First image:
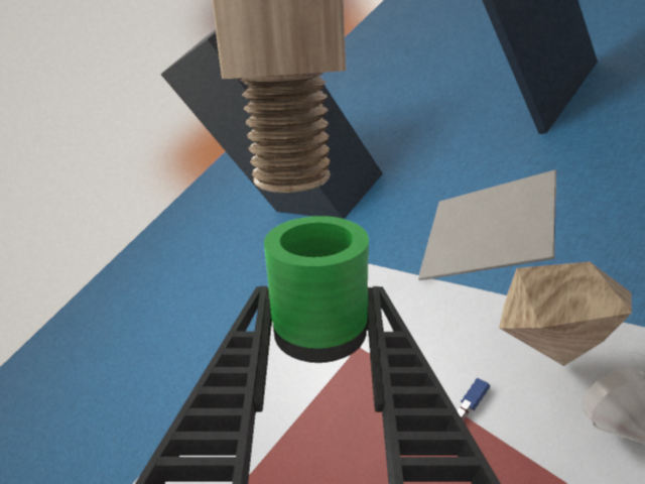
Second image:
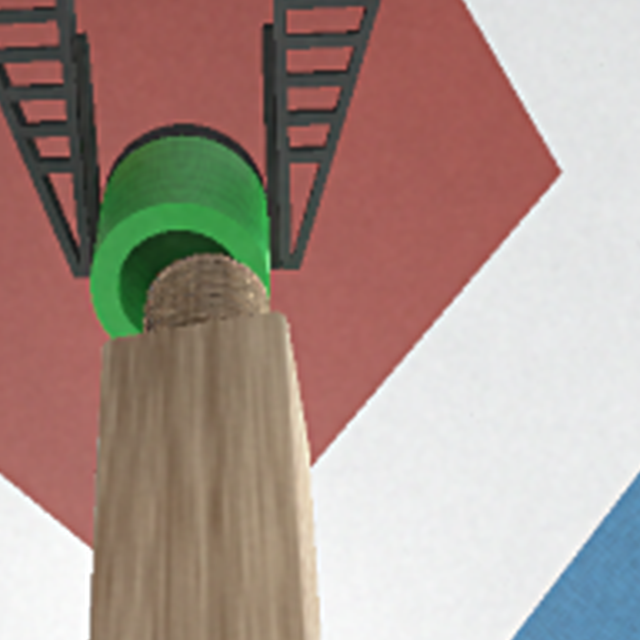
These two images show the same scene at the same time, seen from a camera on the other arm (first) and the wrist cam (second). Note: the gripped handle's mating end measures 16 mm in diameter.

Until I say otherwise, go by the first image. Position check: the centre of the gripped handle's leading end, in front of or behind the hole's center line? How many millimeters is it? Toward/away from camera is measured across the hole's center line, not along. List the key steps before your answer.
The first image: tip at x=292, y=179, hole at x=316, y=238
The second image: tip at x=207, y=309, hole at x=180, y=289
Let g be the gap along the axis, d the offset away from the first image's camera, and s the offset to the right in the first image
s ≈ -4.6 mm
In the first image it looks 12.2 mm out along the axis: 0.88 g + 0.47 d + 0.01 s = 12.2
In the second image it looks 2.2 mm out along the axis: 0.45 g + 0.88 d + 0.17 s = 2.2
Solving: g = 16.7 mm, d = -5.1 mm
Answer: in front, 5.1 mm
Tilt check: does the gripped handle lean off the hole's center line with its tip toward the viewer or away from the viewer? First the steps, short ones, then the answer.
Tip at x=292, y=179
20 mm back along its center line: x=283, y=76
If it were straight, that would be at x=285, y=76
The difference has a component of 0.6 px away from the viewer
At about 0.87 px/mm, that's 0.6 / 0.87 = 0.7 mm
Its tail end leans asin(0.7 / 20) = 2° that way, so its tip points toward the viewer
Answer: toward
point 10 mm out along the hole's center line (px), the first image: x=314, y=198
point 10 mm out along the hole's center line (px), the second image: x=178, y=325
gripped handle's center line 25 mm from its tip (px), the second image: x=209, y=422
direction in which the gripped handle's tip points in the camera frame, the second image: [-0.01, -0.69, 0.73]
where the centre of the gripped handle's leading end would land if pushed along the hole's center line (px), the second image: x=209, y=250
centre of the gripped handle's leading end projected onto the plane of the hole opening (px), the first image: x=296, y=250
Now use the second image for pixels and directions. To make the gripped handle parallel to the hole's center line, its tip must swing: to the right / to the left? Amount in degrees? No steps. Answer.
right, 1°
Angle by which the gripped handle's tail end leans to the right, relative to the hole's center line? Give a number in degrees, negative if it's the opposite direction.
1
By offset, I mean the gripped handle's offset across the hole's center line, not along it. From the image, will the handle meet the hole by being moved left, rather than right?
Yes
